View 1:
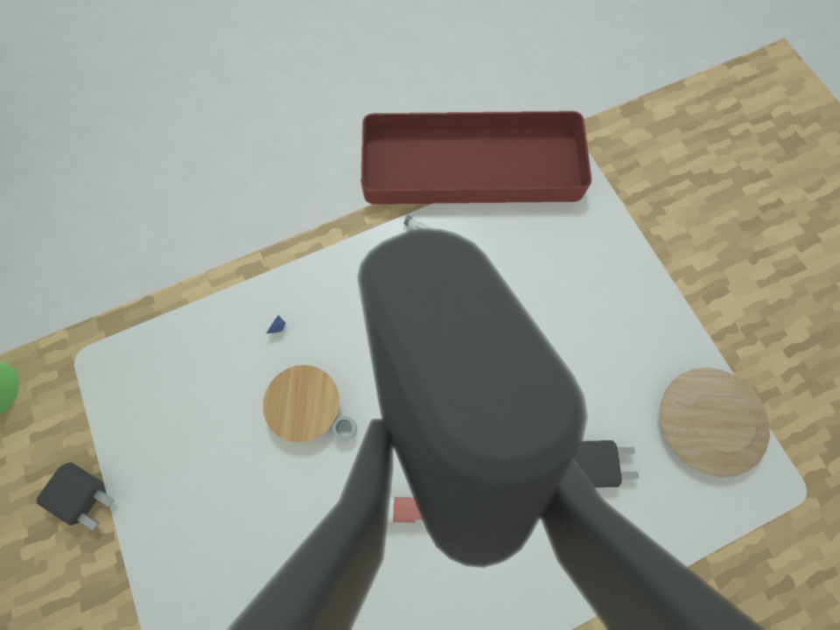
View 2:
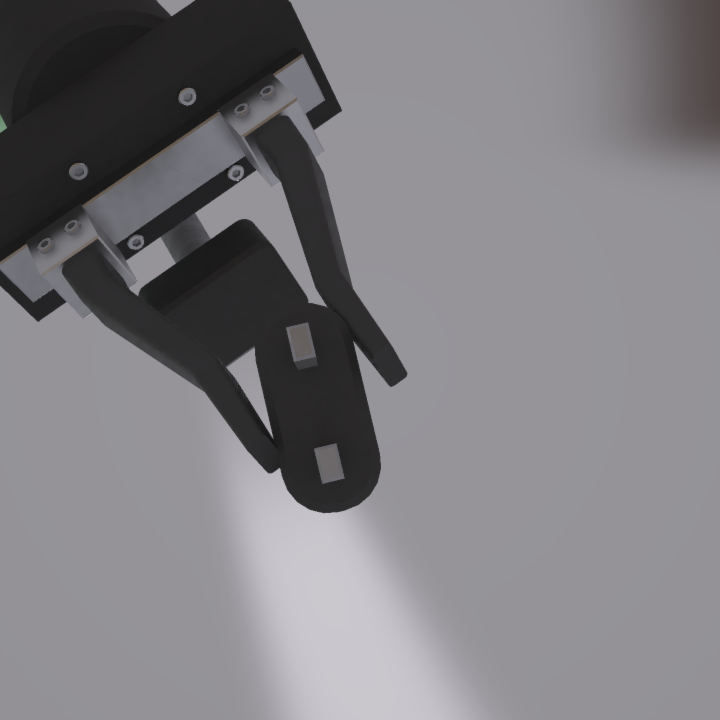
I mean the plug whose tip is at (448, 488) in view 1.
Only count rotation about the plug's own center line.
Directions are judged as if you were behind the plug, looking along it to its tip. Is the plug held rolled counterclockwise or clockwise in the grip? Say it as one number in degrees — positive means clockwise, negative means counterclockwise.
-22.3

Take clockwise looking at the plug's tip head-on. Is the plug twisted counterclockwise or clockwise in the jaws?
Clockwise

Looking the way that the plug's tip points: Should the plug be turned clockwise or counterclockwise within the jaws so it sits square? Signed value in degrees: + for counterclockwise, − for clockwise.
-22.3

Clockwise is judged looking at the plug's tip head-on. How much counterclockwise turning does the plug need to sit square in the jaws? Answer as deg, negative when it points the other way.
22.3
